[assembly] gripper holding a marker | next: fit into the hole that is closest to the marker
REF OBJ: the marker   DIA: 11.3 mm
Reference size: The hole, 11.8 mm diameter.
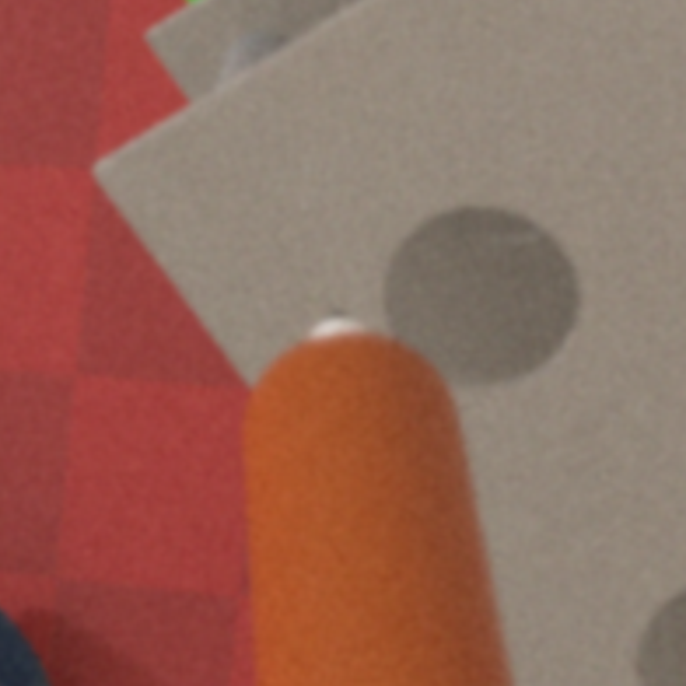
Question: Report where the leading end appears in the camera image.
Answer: [337, 320]

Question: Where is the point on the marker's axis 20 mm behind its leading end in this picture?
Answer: [355, 457]

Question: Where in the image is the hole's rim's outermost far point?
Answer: [466, 389]

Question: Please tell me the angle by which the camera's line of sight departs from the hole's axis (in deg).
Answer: 23

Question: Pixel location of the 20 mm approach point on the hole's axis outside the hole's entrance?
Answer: [464, 446]

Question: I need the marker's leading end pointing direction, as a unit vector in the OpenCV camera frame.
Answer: [-0.16, -0.54, 0.82]

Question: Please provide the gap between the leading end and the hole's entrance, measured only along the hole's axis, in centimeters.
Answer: 1.10

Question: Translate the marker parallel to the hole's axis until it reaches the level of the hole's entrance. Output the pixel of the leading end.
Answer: [353, 245]

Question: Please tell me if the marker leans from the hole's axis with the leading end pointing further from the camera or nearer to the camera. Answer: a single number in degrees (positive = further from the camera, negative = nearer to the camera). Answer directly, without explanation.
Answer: 5

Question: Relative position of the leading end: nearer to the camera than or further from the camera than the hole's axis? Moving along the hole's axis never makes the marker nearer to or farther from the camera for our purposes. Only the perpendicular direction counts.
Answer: Nearer

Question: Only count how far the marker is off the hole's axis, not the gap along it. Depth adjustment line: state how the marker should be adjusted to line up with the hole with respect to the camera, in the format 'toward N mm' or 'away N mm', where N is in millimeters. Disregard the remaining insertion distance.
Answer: away 1.9 mm

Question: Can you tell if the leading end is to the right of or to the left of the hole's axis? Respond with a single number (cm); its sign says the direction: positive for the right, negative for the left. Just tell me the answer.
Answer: -0.81

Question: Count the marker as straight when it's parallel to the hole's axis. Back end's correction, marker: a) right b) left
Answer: b

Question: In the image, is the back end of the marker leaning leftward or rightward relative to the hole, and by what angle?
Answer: Rightward, 7°
